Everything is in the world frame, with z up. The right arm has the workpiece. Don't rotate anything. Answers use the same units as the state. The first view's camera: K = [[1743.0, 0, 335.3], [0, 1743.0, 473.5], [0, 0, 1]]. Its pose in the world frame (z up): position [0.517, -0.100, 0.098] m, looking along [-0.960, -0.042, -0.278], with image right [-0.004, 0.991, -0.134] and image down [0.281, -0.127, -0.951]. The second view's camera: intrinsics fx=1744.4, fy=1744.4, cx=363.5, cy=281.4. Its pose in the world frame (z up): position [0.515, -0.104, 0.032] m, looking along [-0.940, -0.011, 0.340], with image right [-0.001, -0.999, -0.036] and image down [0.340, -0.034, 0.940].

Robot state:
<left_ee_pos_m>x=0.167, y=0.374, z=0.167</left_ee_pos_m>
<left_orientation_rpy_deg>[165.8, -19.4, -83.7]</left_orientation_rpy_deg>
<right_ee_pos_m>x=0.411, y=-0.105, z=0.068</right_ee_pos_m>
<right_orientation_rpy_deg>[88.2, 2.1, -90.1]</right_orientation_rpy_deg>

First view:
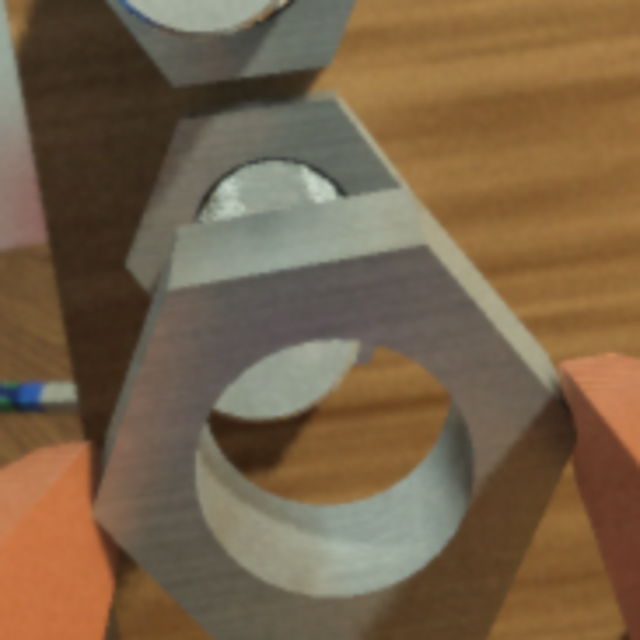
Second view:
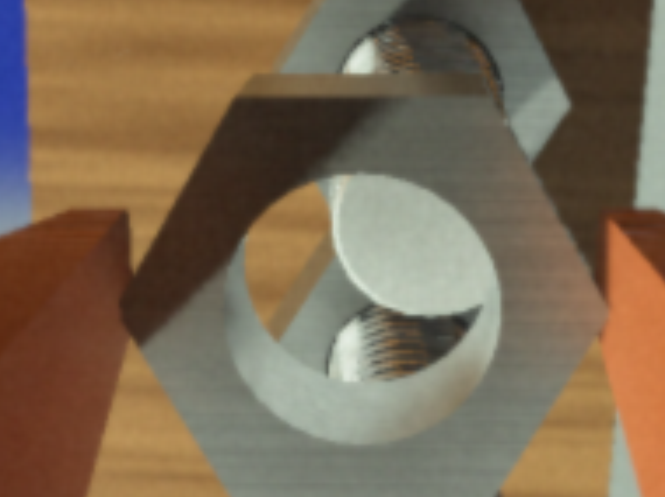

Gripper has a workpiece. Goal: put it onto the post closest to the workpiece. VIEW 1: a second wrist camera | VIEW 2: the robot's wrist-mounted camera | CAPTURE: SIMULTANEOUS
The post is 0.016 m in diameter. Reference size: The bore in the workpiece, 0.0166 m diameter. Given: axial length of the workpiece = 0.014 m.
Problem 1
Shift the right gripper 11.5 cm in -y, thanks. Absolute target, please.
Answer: x=0.411, y=-0.220, z=0.068
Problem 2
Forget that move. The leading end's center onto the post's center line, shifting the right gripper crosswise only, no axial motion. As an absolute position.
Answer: x=0.411, y=-0.110, z=0.070
